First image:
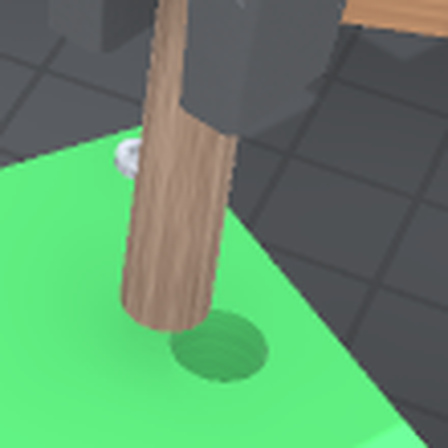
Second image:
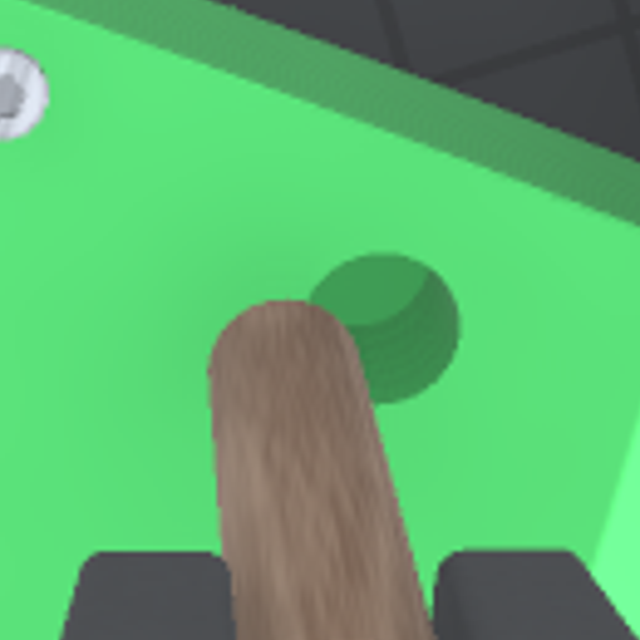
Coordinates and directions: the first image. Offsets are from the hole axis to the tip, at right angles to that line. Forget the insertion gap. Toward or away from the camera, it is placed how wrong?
Too far away from the camera
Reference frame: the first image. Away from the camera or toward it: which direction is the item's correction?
Toward the camera.
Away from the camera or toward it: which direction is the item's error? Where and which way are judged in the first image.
Away from the camera.
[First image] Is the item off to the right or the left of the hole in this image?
The left
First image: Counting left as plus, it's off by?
6.0 mm
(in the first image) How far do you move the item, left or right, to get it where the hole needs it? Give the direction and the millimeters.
6.0 mm right
